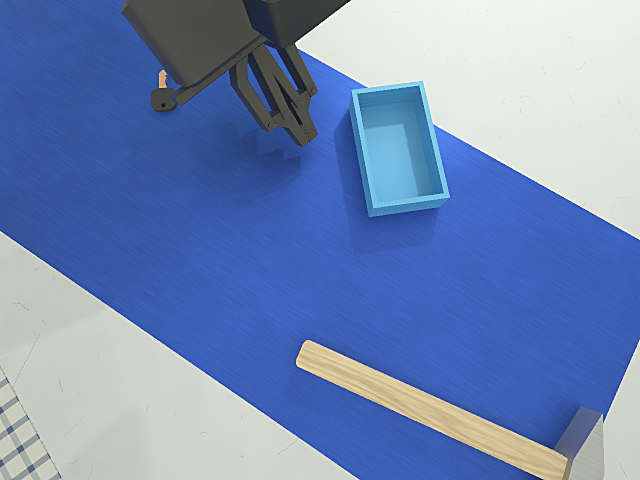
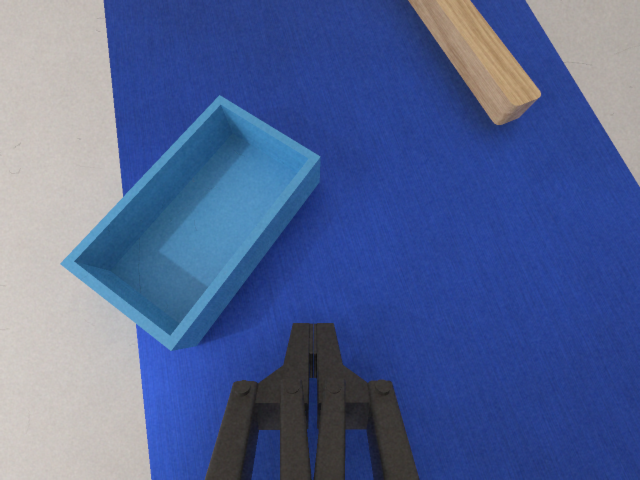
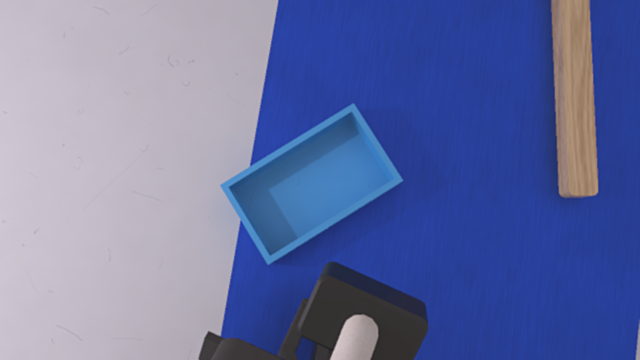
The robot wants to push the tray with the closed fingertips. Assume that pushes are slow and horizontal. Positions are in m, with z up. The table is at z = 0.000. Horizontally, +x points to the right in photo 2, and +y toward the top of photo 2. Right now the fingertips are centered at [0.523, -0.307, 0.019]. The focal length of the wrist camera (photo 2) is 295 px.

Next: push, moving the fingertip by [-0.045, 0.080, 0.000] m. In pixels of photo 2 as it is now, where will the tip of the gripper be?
[221, 161]

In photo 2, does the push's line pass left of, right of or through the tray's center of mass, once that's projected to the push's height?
Right of it

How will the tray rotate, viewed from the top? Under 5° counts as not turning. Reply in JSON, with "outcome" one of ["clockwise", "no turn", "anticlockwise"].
{"outcome": "anticlockwise"}

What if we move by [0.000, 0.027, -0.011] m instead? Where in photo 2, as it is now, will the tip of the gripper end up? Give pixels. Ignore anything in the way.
[313, 273]

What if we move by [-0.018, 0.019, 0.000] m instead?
[271, 289]

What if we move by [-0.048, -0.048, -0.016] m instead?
[197, 453]

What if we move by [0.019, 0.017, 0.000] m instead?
[358, 293]

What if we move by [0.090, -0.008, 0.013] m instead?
[554, 360]

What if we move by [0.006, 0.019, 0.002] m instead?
[327, 289]
